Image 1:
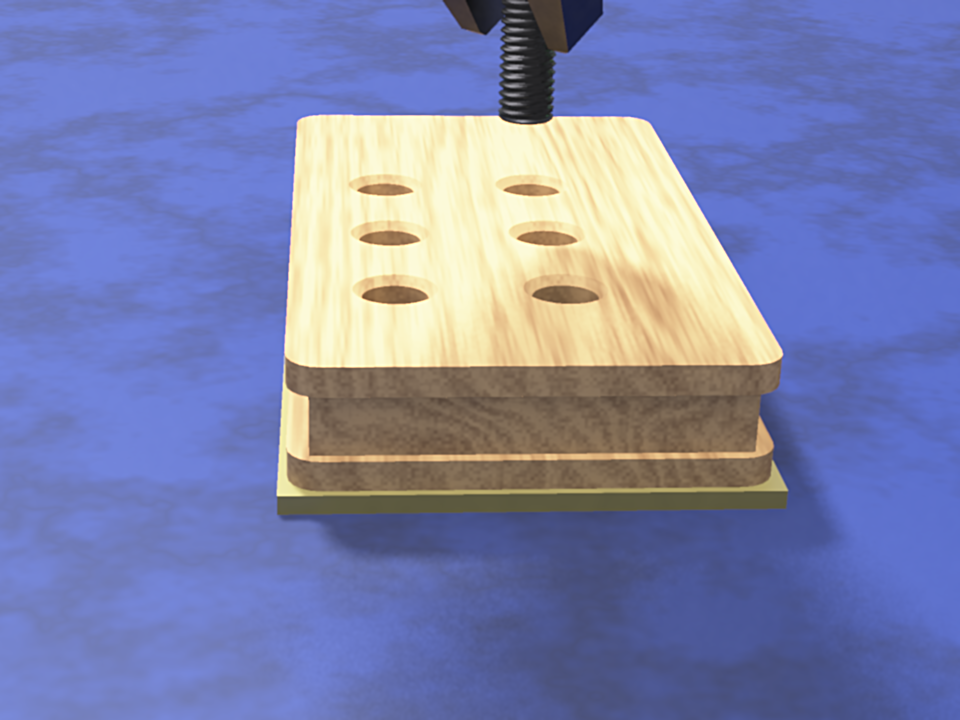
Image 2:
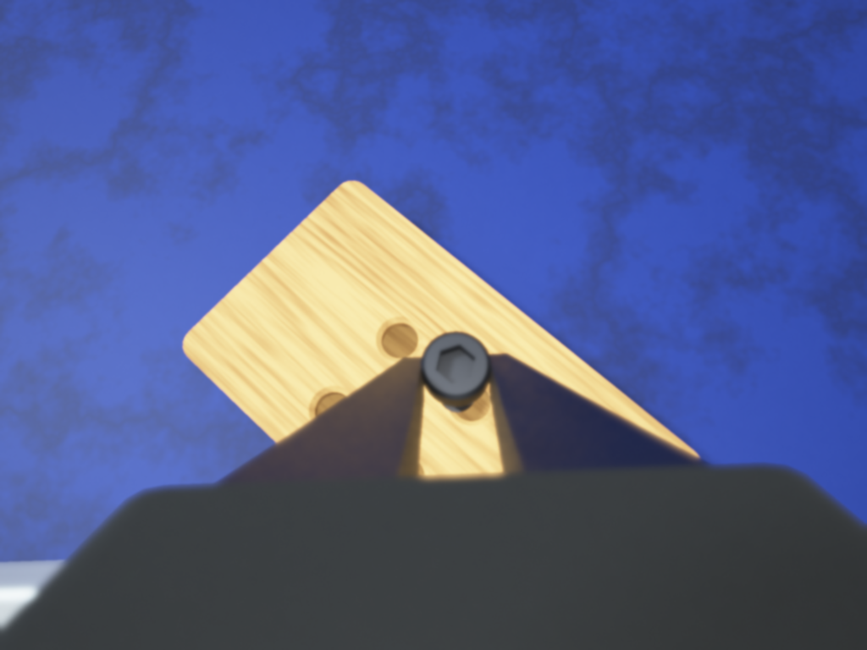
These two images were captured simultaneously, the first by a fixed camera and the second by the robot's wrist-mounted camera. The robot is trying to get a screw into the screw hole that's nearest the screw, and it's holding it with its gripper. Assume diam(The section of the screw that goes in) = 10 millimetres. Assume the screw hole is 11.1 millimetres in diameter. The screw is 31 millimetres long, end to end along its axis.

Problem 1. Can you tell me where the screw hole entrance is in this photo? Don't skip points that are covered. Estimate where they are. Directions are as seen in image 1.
(547, 232)
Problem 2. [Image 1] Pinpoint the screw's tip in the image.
(525, 118)
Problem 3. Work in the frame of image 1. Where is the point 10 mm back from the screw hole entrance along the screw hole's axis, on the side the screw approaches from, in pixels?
(549, 179)
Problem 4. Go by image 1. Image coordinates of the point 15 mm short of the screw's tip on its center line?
(528, 33)
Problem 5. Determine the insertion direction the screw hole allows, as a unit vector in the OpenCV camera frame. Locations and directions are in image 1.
[-0.03, 0.92, 0.39]
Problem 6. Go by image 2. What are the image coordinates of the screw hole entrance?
(471, 401)
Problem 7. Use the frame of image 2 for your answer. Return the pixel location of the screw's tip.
(457, 394)
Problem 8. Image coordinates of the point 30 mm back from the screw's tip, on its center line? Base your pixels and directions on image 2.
(455, 364)
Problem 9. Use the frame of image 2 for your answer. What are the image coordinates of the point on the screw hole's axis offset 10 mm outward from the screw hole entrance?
(471, 393)
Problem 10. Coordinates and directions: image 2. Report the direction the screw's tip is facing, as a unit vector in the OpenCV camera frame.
[0.04, 0.31, 0.95]
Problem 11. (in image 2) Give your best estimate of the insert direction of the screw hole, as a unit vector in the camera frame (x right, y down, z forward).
[0.04, 0.31, 0.95]
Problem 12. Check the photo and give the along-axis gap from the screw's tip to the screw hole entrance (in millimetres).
21 mm
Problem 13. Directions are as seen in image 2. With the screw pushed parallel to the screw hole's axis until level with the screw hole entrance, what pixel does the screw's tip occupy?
(457, 410)
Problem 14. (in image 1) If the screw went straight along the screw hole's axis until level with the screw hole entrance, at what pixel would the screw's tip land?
(521, 230)
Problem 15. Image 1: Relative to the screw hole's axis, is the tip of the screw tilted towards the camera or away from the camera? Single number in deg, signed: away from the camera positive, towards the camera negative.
0
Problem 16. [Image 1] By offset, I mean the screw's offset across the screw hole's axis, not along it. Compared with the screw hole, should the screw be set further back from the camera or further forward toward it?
Further forward
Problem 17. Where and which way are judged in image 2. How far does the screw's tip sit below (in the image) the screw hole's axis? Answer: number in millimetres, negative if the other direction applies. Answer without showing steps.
3
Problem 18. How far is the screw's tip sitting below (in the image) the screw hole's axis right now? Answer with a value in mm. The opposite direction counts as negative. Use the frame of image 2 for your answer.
3
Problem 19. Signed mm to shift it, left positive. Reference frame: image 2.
-4 mm
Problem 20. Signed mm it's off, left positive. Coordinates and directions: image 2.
4 mm
